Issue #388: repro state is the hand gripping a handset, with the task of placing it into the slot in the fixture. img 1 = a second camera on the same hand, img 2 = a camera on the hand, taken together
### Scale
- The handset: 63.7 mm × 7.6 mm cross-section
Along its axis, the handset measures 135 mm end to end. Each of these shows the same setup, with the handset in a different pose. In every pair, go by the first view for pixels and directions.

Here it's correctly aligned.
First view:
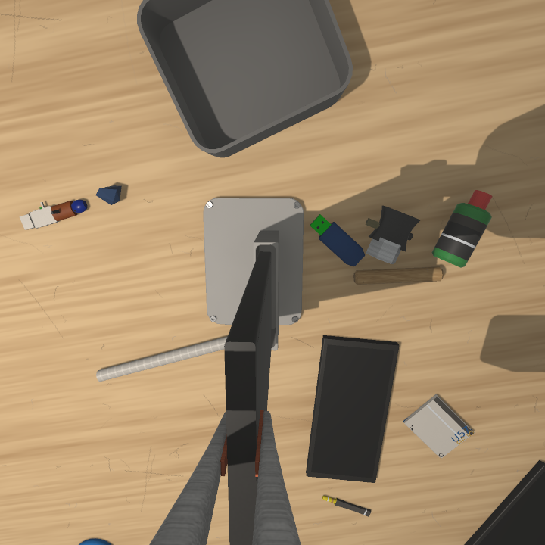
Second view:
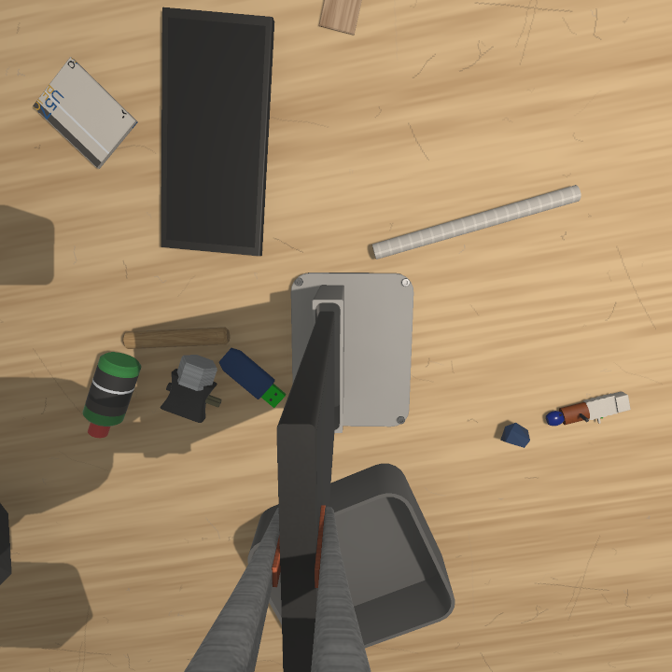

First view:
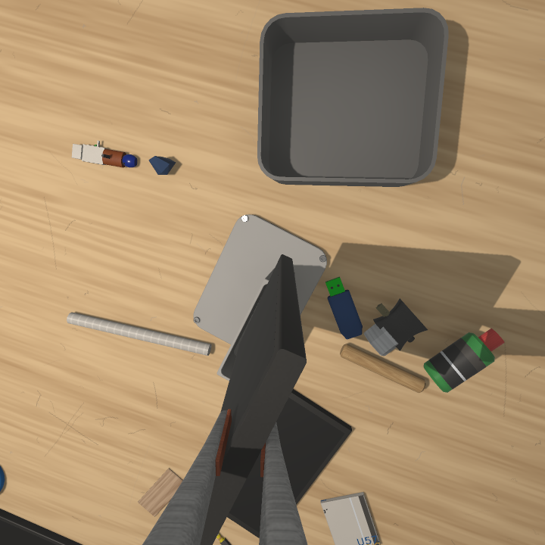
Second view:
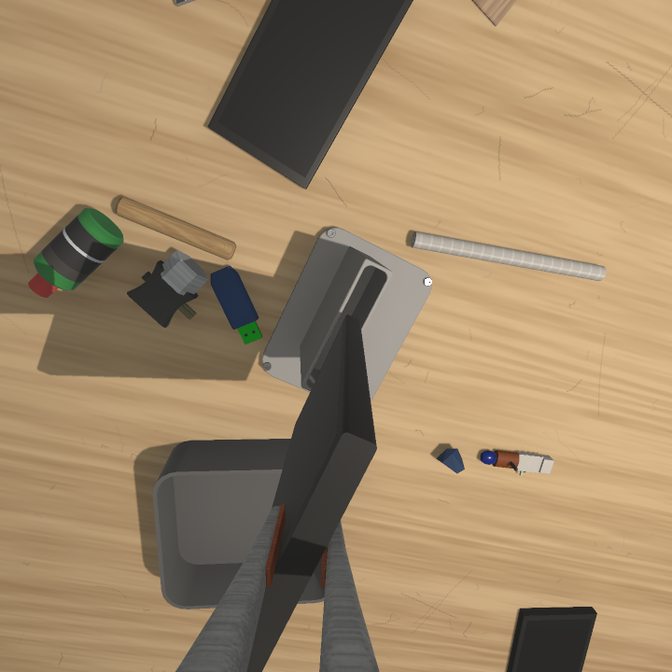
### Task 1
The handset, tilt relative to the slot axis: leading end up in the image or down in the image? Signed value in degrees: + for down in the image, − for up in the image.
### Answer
-3
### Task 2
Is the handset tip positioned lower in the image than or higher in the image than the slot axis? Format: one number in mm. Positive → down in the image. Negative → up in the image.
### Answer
-21.0
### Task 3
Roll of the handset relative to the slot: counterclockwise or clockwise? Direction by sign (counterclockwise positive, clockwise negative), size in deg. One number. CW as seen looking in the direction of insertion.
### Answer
2
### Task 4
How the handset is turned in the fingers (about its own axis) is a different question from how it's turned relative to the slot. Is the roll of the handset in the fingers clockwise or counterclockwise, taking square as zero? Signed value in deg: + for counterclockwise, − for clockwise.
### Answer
-24
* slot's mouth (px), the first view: (250, 333)

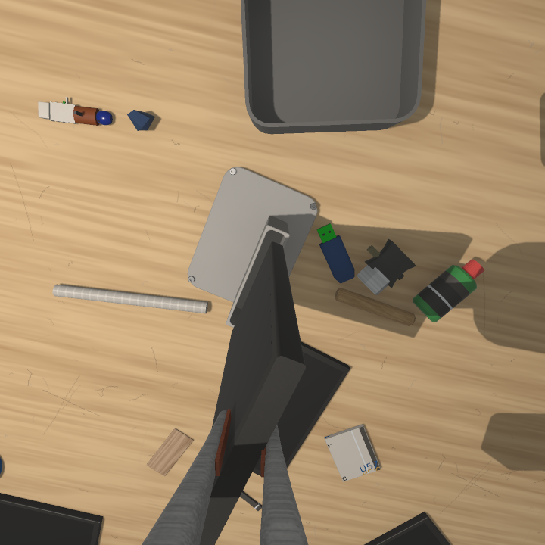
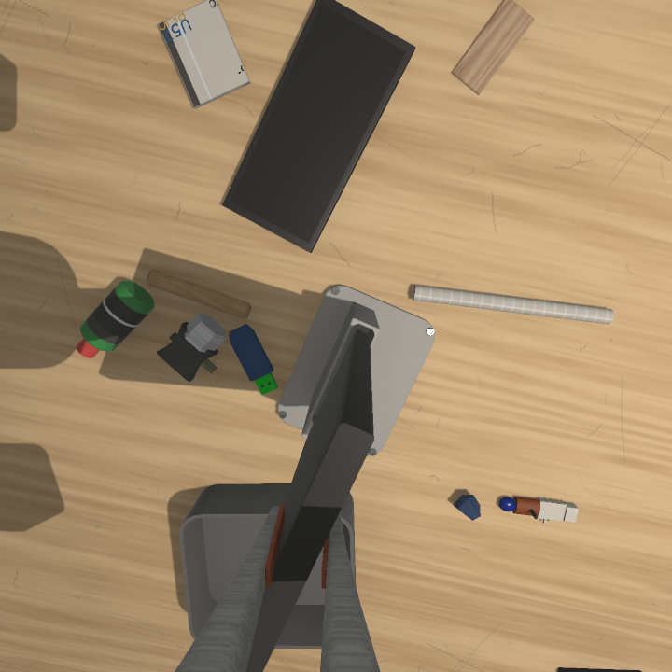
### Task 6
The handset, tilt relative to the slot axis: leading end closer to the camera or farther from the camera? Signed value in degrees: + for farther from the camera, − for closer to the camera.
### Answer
-2
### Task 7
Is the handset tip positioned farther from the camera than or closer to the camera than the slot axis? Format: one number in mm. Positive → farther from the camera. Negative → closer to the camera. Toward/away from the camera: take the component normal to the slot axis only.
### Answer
2.0
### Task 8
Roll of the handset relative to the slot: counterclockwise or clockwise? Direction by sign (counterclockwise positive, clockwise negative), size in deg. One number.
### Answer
-1
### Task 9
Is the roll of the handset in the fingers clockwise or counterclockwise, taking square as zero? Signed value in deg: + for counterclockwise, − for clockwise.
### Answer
-24
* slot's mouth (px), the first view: (256, 280)
